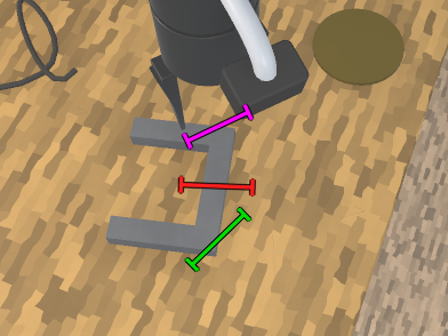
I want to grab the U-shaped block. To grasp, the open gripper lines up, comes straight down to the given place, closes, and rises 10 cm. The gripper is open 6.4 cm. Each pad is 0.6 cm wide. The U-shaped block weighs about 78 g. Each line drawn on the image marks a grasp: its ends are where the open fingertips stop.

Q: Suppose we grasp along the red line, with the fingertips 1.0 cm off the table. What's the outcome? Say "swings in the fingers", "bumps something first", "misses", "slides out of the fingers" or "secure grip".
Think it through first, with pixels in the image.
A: Open fingertips: (181, 184) and (252, 187)
Way in: clear.
The fingers overlap it by 0.5 cm from their tips.
Width at the pads: 2.0 cm
Once gripped, the pads press on it about 5° from head-on.
Weight: about 78 g
Center of mass: (185, 185), 2.6 cm horizontally from the middle of where it's gripped
The pads can hold that.
Answer: secure grip
